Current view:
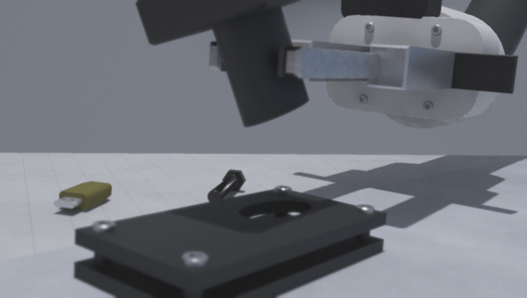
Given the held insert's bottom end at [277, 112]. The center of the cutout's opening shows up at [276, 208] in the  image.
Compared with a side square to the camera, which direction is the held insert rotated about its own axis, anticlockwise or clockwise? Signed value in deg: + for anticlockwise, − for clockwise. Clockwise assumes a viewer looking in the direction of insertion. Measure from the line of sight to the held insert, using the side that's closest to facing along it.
-34.1
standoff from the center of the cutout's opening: 32 mm

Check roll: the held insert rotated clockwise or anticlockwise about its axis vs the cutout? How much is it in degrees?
5.5 degrees anticlockwise

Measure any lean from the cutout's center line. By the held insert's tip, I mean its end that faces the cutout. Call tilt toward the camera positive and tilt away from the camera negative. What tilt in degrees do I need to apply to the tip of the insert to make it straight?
+2.7°

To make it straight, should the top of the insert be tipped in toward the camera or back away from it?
It should be tipped 2.7 degrees back away from the camera.
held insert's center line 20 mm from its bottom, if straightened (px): [282, 51]
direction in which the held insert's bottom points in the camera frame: [0.30, 0.94, 0.18]
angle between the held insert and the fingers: 102.9 degrees
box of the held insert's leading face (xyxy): [243, 99, 309, 127]
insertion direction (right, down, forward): [-0.07, 0.99, 0.15]

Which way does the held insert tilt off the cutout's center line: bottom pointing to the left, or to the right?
right
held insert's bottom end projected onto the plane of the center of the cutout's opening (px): [270, 207]
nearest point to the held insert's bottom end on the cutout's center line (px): [283, 113]
